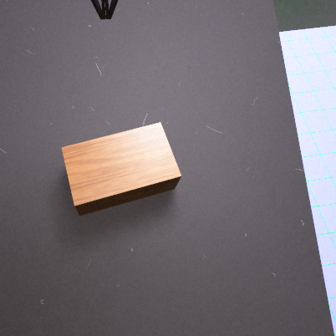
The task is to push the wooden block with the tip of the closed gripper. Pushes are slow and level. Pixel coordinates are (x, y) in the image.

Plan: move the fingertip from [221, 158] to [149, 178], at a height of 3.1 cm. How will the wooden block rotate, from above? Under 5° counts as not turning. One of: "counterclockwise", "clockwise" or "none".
clockwise
